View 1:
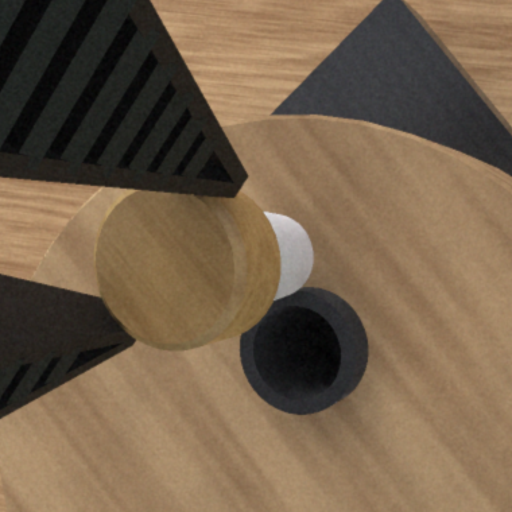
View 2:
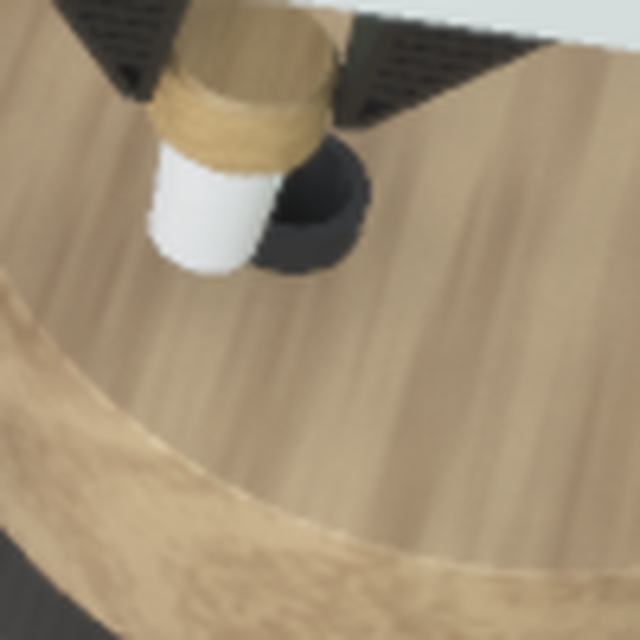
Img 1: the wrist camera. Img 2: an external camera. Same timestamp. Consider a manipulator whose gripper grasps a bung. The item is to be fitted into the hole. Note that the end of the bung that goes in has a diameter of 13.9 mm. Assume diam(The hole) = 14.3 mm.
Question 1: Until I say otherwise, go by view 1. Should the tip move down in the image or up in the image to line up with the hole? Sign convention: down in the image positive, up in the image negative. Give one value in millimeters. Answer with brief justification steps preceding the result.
Tip at (274, 255), hole at (296, 353)
Gap along the axis ≈ 0.9 mm
Pushed straight in, it lands at (277, 255)
Its miss has a component of 99.4 px up in the image
Scale that way ≈ 6.77 px/mm
Offset = 99.4 / 6.77 = 14.7 mm
Answer: 14.7
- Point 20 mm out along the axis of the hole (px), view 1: (231, 379)
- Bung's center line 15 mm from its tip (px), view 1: (225, 260)
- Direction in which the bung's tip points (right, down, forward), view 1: [0.26, -0.15, 0.95]
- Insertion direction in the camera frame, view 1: [0.28, -0.16, 0.95]
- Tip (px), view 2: (203, 231)
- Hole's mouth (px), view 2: (290, 178)
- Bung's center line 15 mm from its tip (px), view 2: (228, 139)
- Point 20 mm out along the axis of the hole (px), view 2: (327, 56)
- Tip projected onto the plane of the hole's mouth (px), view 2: (202, 237)
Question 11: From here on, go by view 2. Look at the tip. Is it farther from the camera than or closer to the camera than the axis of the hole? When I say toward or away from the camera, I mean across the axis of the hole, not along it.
Closer
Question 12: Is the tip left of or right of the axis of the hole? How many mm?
7.5 mm left
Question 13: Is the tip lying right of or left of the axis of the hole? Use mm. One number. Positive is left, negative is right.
7.5
